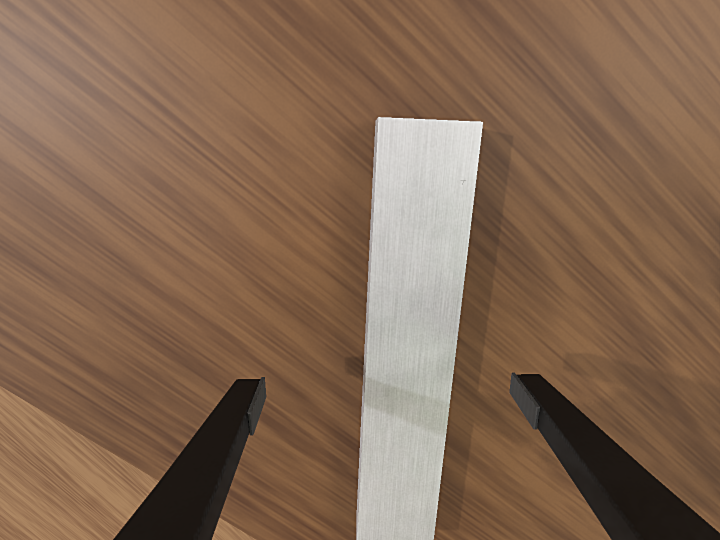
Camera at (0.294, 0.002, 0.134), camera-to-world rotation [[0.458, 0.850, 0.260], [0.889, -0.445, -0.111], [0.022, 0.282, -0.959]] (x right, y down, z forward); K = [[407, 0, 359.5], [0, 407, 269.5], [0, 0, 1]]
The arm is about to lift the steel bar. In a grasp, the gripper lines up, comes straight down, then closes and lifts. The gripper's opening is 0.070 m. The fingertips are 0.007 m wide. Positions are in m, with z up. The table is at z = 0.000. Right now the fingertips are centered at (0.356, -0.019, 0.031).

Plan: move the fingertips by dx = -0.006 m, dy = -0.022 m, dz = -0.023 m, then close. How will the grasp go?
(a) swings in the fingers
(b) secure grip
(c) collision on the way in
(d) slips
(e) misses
c
